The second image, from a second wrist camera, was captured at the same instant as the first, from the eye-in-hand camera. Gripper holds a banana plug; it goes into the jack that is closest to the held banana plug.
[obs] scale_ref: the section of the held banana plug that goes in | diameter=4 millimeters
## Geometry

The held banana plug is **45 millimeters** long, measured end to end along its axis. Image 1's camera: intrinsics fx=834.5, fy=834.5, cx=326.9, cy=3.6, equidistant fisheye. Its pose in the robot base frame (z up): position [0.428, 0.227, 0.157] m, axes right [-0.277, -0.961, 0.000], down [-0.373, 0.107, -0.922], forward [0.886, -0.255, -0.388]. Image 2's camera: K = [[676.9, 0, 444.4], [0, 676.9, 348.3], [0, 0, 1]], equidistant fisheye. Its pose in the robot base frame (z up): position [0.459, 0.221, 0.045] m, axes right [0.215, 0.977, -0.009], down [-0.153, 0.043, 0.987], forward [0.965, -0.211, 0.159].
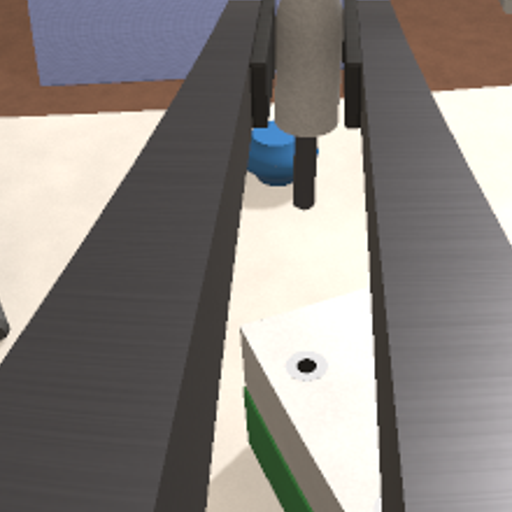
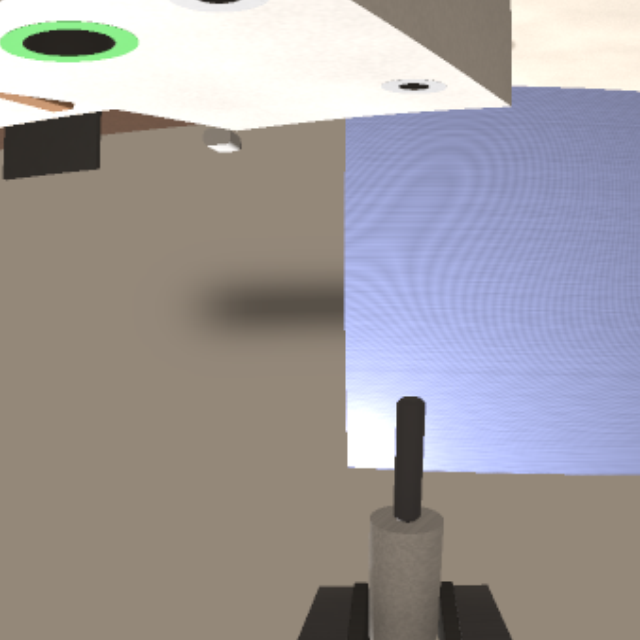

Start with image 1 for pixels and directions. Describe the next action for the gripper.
Tilt the banana plug's rear end 2 degrees left, pivoting on its tip. Then slide it straight in.
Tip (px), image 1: (303, 205)
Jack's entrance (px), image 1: (306, 366)
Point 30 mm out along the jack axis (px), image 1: (304, 259)
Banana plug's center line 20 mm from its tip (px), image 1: (306, 110)
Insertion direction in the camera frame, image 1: [0.00, 0.92, 0.39]
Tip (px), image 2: (411, 398)
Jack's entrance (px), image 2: (413, 86)
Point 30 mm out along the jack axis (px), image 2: (412, 308)
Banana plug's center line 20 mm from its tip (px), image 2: (406, 531)
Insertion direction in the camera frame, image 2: [0.01, -0.99, -0.16]
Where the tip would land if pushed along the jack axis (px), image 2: (413, 87)
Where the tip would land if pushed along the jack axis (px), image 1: (306, 364)
